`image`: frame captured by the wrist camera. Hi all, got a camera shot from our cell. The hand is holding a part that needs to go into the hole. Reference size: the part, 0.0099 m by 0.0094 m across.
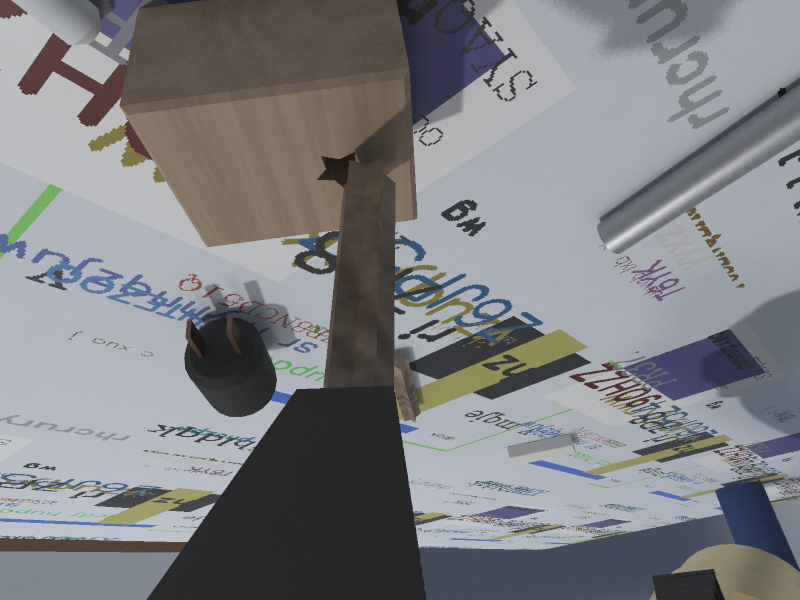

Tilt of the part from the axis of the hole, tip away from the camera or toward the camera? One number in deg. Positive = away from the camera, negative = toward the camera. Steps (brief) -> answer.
If it were straight, the part would be seen about 47° from end-on
It's seen about 38° from end-on
Its back end leans 47 - 38 = 9° toward the camera, so its tip points away from the camera
Answer: 9

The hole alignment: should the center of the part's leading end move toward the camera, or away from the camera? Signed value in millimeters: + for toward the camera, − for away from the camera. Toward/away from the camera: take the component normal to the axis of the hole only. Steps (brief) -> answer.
Tip at (368, 177), hole at (341, 170)
Gap along the axis ≈ 3.0 mm
Pushed straight in, it lands at (367, 165)
Its miss has a component of 2.4 px toward the camera
Scale that way ≈ 3.73 px/mm
Offset = 2.4 / 3.73 = 0.6 mm
Answer: -0.6

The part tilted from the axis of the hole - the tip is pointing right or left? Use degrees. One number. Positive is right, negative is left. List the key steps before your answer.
Tip at (368, 177)
30 mm back along its center line: (361, 299)
If it were straight, that would be at (385, 317)
The difference has a component of 22.0 px left
At about 6.38 px/mm, that's 22.0 / 6.38 = 3.4 mm
Its back end leans asin(3.4 / 30) = 7° that way, so its tip points right
Answer: 7

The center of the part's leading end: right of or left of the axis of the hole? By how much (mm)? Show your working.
Tip at (368, 177), hole at (341, 170)
Gap along the axis ≈ 3.0 mm
Pushed straight in, it lands at (367, 165)
Its miss has a component of 25.8 px right
Scale that way ≈ 5.26 px/mm
Offset = 25.8 / 5.26 = 4.9 mm
Answer: Right, 4.9 mm
